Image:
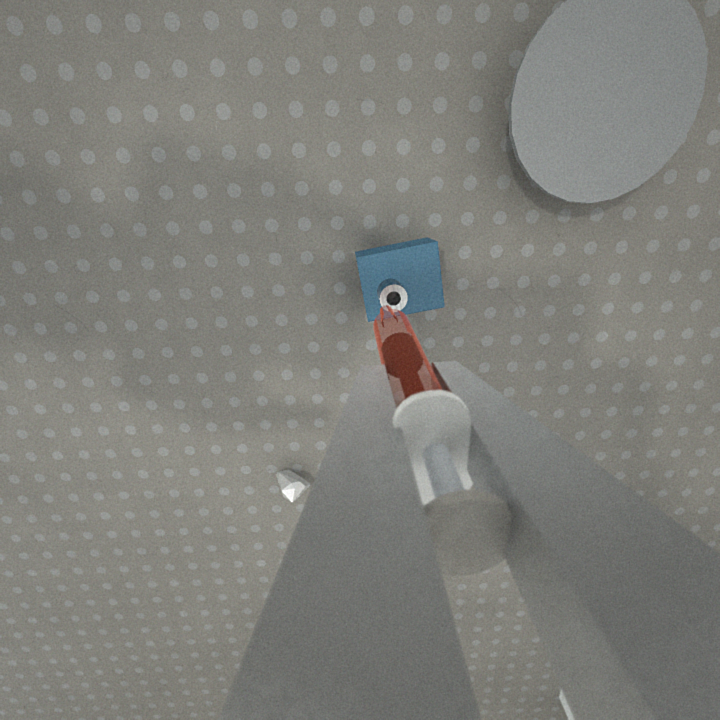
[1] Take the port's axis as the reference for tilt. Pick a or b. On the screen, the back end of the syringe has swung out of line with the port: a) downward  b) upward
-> a
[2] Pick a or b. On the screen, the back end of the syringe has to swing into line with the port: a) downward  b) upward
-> b
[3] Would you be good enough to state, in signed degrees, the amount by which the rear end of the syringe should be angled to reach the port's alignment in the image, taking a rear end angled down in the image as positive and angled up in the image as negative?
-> -3°
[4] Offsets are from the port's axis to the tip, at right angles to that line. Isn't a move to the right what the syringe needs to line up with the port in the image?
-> Yes
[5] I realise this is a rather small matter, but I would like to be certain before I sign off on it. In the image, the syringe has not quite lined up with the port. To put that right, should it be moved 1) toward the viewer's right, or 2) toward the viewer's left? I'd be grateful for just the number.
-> 1
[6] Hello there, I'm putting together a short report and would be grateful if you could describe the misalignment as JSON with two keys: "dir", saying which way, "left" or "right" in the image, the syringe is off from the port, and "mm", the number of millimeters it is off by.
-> {"dir": "left", "mm": 4.3}
